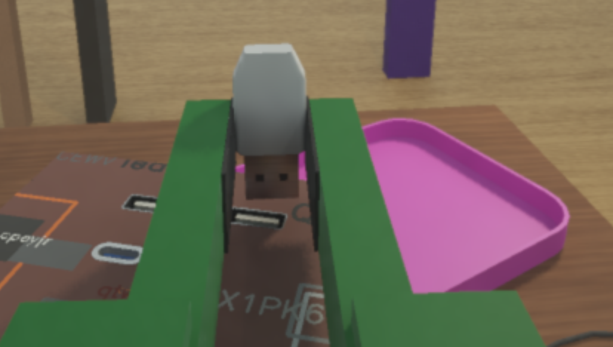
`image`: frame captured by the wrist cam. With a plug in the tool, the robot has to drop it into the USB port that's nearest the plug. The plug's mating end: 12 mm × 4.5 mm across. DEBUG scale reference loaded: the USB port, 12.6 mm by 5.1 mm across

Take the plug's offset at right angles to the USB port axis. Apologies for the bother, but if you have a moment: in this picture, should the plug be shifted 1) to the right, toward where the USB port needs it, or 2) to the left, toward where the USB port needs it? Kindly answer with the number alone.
2
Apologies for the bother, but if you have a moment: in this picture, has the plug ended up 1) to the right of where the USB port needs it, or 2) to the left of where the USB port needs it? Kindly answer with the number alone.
1
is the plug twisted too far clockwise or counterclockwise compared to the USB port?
counterclockwise
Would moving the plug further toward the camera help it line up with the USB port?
Yes
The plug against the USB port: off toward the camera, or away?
away
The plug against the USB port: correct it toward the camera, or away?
toward the camera
